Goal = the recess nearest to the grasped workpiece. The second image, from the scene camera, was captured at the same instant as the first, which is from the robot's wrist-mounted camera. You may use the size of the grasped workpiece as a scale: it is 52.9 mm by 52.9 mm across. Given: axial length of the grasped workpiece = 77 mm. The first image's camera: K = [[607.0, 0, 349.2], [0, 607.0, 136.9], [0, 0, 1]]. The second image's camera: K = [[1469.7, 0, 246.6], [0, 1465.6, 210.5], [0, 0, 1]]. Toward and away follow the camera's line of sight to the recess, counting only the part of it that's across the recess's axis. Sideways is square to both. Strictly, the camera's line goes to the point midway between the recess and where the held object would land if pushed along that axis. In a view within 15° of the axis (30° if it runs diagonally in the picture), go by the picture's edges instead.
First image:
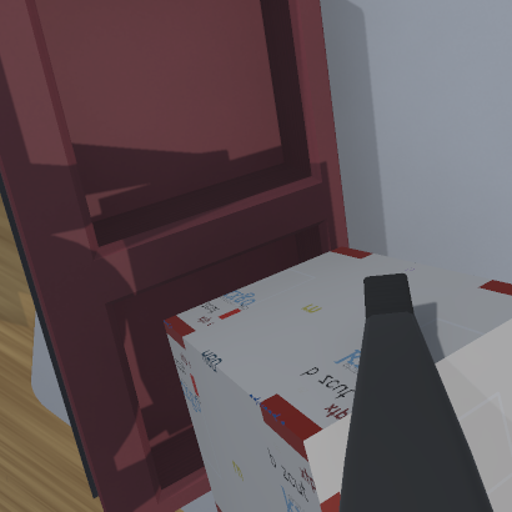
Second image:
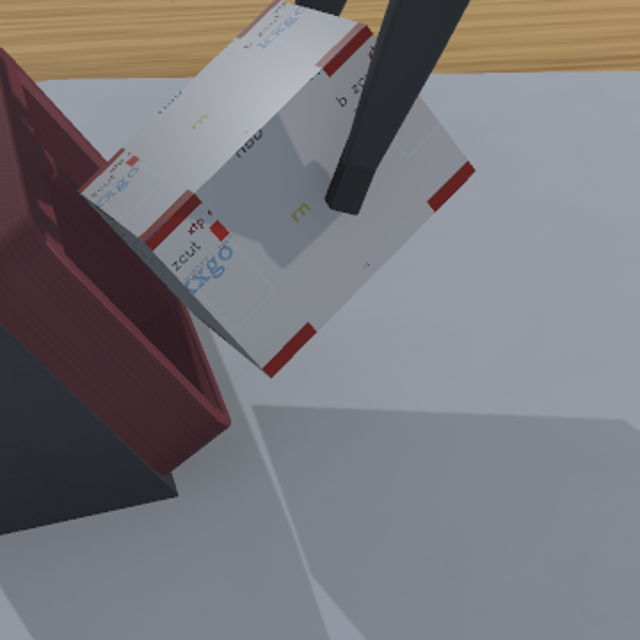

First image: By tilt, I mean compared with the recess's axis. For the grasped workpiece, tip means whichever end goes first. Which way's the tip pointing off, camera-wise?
Away from the camera.
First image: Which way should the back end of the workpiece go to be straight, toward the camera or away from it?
Away from the camera, by 13°.
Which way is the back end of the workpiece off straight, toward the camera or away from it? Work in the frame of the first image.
Toward the camera, by 13°.
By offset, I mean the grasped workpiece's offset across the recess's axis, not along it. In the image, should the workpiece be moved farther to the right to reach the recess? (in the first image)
No
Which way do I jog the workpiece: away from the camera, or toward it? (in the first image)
toward
